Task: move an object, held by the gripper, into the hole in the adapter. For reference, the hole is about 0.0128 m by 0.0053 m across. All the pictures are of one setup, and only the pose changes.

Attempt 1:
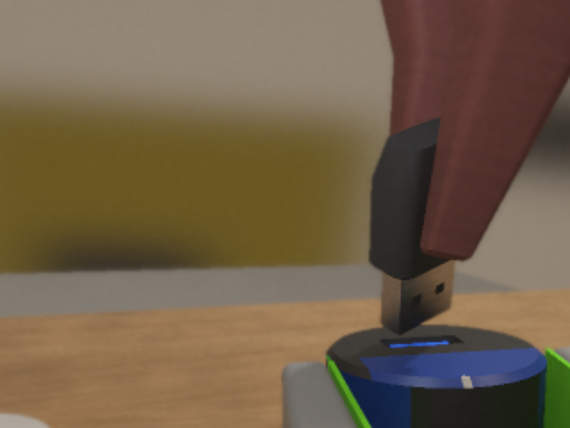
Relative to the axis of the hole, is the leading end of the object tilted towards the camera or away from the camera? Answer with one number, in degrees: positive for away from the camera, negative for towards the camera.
22

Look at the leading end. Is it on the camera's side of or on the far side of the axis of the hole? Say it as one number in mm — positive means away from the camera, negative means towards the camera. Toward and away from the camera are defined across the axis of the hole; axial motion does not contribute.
2.2

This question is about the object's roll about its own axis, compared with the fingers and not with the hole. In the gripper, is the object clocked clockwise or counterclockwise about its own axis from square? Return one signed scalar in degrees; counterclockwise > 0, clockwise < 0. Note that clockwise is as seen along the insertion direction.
29

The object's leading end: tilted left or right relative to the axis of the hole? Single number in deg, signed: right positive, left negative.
-3

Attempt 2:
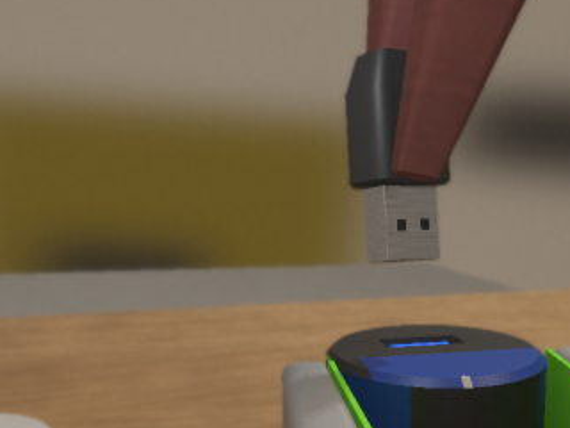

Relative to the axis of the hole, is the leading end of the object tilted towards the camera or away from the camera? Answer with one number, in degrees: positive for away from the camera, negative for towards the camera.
-10

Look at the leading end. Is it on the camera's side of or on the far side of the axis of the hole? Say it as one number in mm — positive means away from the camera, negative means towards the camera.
-2.1

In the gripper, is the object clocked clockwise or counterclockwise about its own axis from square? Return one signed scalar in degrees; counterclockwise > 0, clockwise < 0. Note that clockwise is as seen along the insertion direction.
31

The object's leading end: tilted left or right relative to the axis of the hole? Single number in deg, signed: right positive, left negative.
3

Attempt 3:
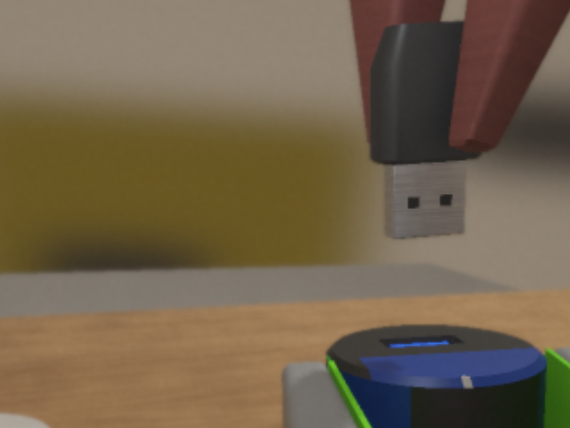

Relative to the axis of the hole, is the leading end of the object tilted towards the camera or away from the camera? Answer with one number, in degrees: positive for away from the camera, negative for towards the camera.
2

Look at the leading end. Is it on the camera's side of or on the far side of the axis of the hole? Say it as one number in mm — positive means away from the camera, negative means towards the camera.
2.2

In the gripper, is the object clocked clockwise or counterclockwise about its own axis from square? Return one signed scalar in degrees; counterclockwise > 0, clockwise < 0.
-25

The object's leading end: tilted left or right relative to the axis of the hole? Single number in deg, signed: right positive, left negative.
-1

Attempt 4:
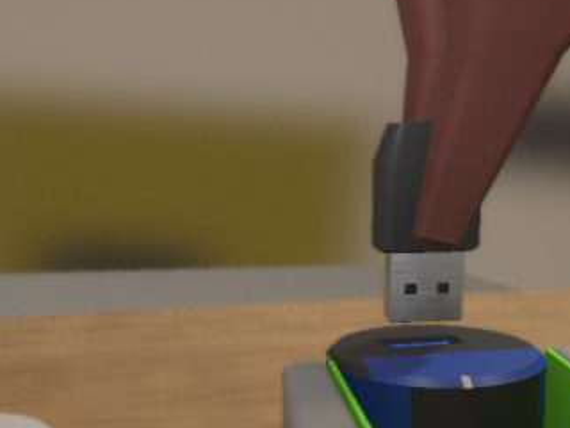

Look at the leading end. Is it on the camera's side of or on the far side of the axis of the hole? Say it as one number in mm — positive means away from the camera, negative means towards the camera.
3.9

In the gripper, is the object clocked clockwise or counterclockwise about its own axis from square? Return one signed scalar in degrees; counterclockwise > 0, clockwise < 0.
0

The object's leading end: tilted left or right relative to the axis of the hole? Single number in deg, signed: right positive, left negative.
-1
